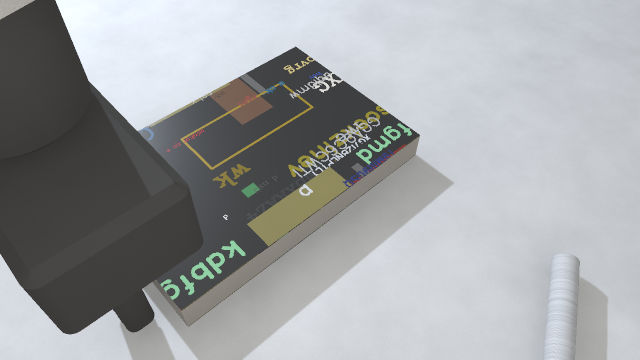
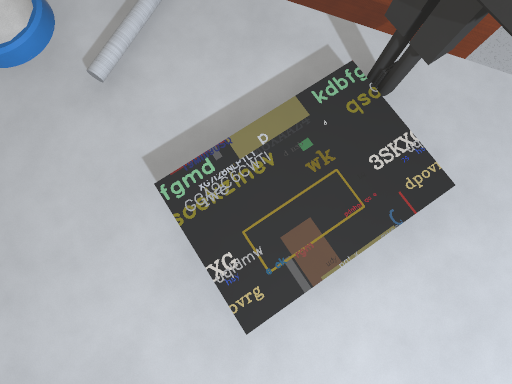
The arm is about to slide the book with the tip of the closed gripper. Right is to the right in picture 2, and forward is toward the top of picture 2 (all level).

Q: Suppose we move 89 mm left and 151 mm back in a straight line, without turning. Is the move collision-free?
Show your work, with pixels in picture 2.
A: Path of the gripper's tip: (379, 83) to (287, 248)
Height above the table: 5 mm to 5 mm
After 12 mm, a finger hits the book at (380, 94).
Answer: No
